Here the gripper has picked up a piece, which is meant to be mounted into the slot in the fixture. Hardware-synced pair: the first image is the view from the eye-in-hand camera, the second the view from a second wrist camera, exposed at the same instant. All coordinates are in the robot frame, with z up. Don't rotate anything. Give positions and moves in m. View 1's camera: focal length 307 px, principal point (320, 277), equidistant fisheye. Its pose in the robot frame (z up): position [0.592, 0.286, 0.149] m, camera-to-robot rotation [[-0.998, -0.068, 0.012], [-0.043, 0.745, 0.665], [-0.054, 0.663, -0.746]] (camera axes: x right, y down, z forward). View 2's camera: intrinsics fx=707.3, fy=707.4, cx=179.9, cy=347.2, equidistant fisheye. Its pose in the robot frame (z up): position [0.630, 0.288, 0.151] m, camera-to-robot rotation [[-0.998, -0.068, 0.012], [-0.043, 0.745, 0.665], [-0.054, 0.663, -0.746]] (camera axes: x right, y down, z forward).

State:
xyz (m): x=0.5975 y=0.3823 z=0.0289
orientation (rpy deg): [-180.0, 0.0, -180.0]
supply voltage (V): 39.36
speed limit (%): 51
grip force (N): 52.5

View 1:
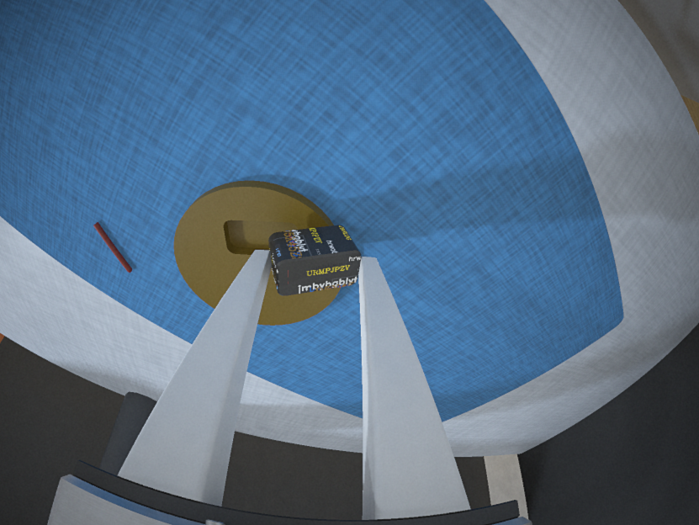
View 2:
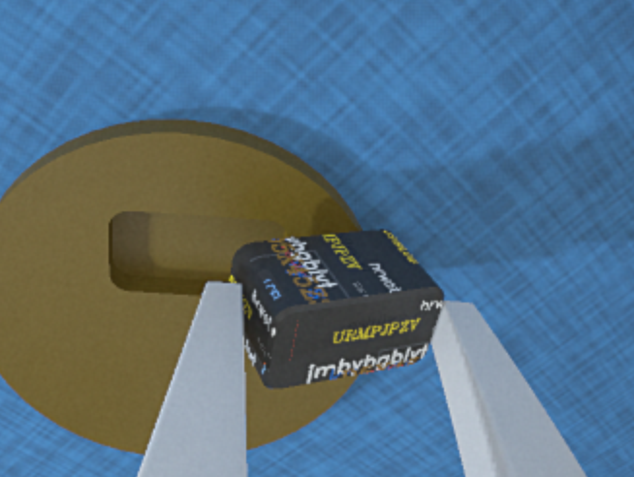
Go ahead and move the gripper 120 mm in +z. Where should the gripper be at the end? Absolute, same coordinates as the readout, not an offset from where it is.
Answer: x=0.5975 y=0.3823 z=0.1489
